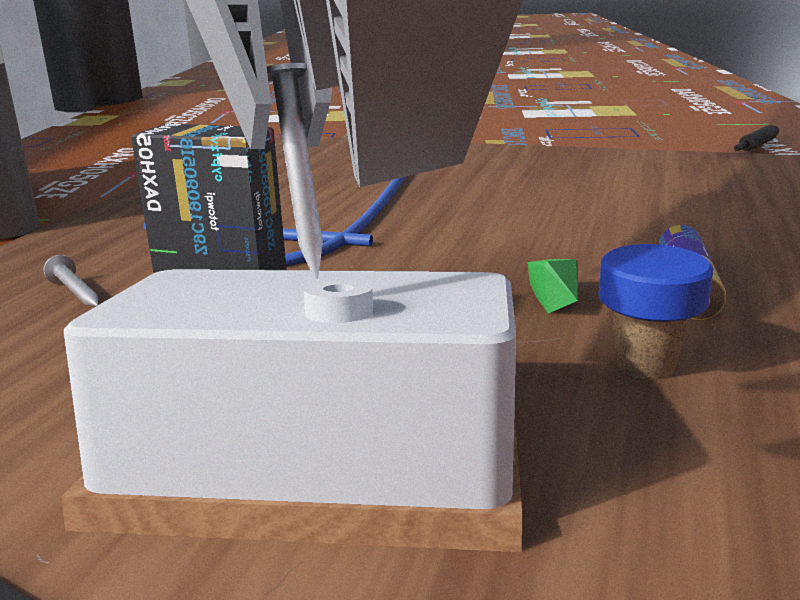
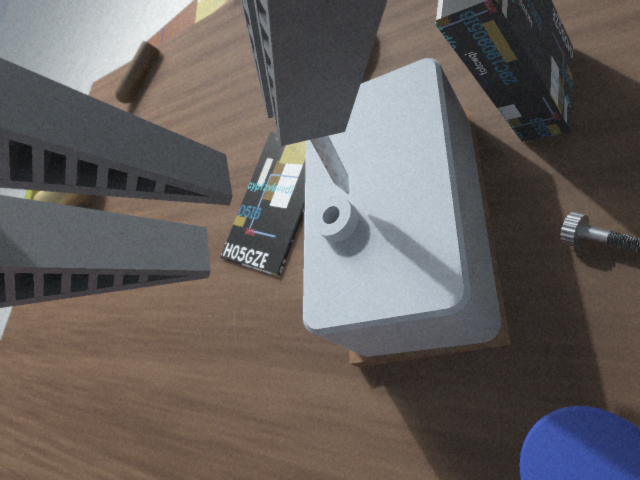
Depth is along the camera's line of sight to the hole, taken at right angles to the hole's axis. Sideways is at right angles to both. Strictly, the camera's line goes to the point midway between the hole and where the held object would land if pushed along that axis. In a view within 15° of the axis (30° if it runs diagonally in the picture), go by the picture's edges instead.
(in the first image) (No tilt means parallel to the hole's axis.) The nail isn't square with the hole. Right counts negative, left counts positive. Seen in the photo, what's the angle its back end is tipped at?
7°
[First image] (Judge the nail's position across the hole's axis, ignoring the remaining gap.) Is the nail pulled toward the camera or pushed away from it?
pushed
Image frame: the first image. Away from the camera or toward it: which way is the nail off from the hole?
away
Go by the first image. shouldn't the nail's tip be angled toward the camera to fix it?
no
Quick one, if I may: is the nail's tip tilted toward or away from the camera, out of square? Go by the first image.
Toward
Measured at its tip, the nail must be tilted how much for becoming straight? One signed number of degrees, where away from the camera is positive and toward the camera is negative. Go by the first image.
+11°
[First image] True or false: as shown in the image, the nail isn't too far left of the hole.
False
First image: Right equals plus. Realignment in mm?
4.3 mm
